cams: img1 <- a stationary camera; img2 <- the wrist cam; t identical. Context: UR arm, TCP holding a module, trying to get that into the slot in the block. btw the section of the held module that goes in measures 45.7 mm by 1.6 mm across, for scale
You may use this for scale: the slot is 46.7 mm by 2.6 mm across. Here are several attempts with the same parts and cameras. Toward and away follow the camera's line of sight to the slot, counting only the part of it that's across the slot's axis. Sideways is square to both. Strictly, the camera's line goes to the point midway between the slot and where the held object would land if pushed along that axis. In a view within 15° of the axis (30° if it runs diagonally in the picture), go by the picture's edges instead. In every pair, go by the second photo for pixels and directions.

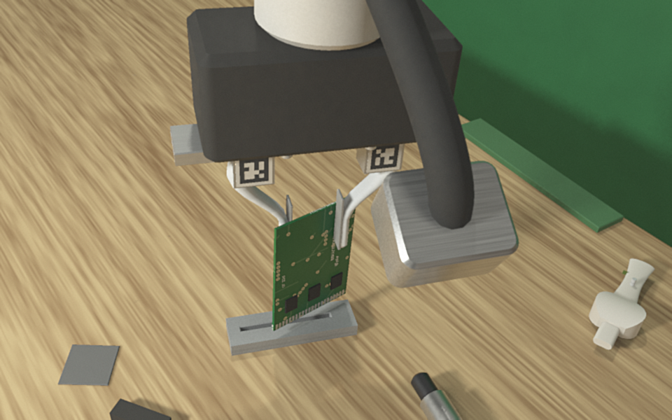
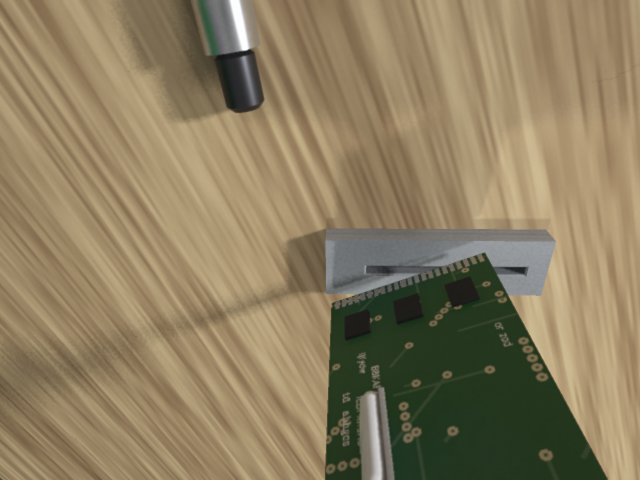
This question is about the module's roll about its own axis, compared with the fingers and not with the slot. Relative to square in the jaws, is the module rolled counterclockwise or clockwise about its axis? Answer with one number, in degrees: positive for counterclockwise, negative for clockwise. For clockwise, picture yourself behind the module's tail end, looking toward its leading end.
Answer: +23
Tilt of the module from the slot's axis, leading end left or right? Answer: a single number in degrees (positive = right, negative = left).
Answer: 0
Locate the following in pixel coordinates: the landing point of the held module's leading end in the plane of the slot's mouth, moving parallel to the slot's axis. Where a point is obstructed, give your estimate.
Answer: (403, 270)
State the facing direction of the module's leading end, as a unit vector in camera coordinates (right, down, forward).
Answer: [0.04, -0.48, 0.88]

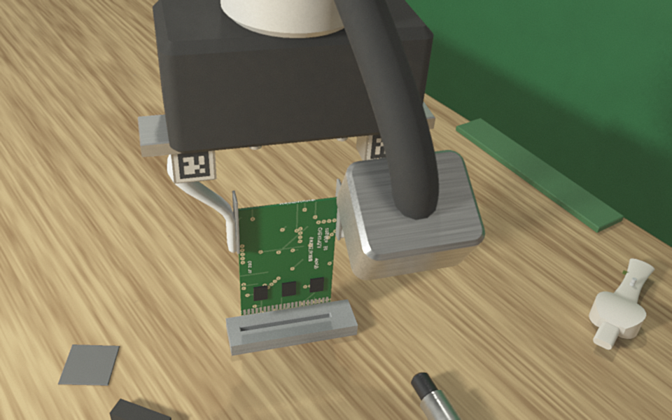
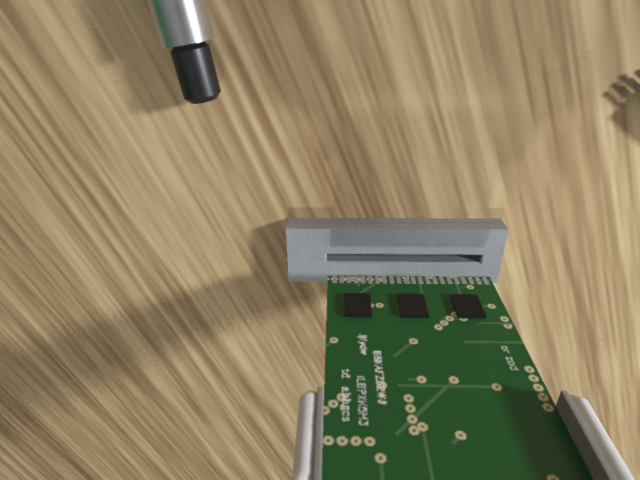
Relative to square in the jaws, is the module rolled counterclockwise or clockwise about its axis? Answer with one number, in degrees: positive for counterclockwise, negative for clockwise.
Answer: 0
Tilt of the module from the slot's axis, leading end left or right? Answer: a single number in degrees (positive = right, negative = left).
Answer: 0
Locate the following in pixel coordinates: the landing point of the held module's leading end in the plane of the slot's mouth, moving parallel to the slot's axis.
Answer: (403, 258)
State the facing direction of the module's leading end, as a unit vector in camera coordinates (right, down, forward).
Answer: [0.03, -0.49, 0.87]

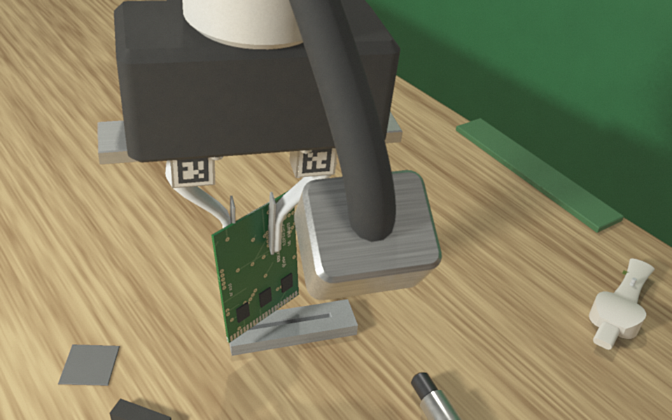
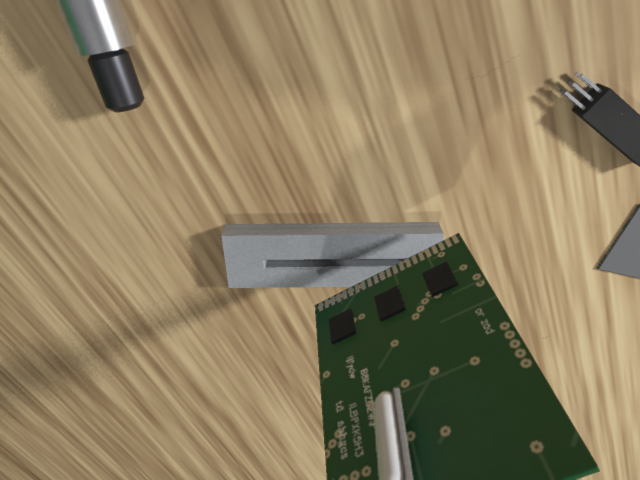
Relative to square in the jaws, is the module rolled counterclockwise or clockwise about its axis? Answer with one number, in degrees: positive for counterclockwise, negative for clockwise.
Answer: +30
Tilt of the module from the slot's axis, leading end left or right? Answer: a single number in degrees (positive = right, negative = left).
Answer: -3
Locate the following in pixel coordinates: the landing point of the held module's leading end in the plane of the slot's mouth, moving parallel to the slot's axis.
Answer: (381, 254)
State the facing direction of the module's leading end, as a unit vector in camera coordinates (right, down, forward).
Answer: [-0.05, -0.53, 0.84]

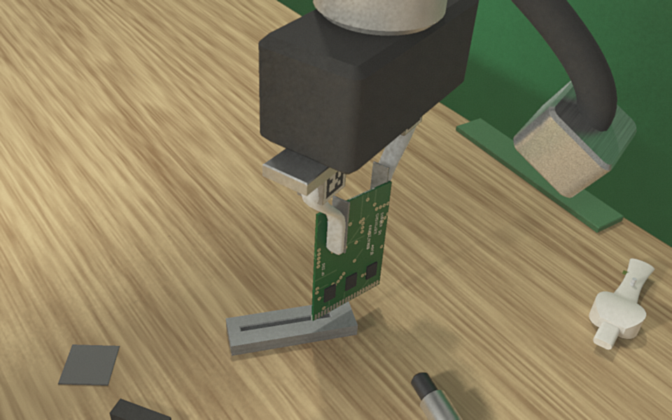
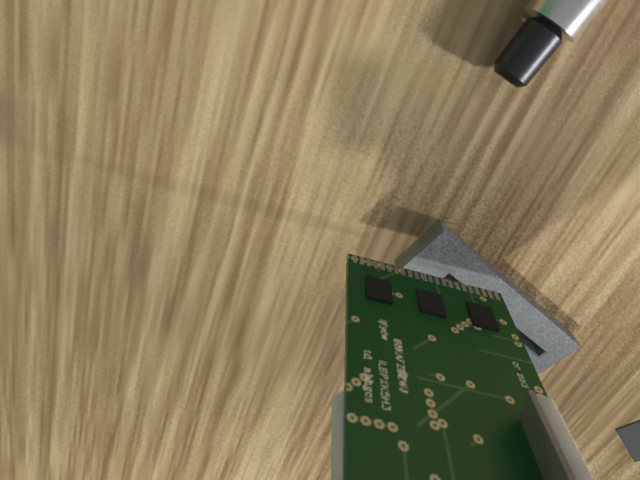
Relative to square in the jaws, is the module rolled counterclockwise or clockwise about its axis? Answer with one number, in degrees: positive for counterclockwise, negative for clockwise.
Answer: -16
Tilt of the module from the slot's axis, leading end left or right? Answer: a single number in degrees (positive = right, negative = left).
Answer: +2
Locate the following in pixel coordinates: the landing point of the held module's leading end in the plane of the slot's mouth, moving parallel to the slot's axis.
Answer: (420, 264)
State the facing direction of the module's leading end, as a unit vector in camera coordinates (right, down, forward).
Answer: [0.06, -0.51, 0.86]

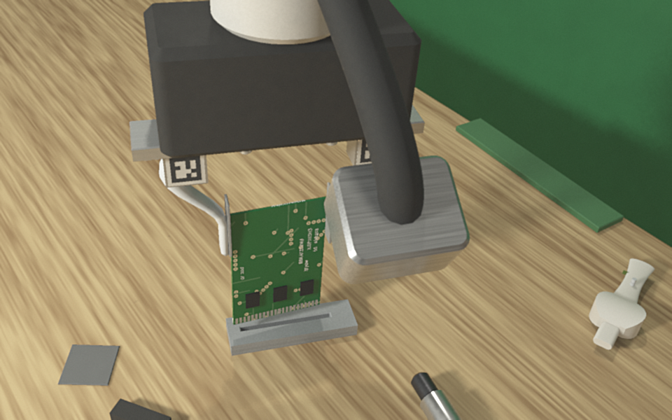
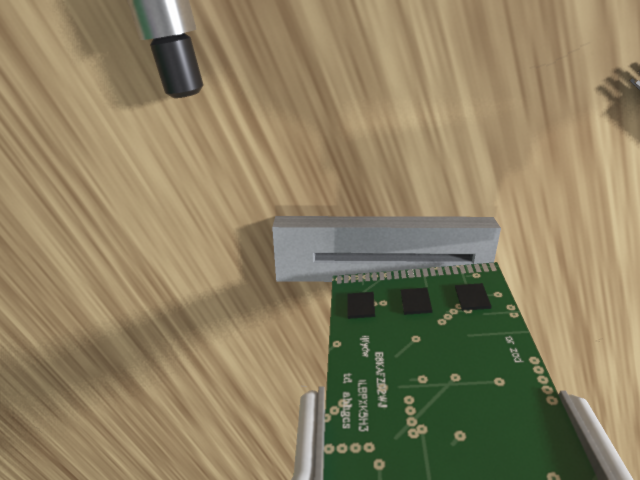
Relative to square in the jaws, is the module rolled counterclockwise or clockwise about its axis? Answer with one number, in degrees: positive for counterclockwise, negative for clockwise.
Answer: +8
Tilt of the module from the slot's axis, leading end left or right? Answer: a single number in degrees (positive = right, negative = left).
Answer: +2
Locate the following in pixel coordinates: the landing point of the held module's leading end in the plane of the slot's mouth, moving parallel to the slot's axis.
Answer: (409, 257)
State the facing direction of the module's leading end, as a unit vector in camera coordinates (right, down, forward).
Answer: [0.06, -0.54, 0.84]
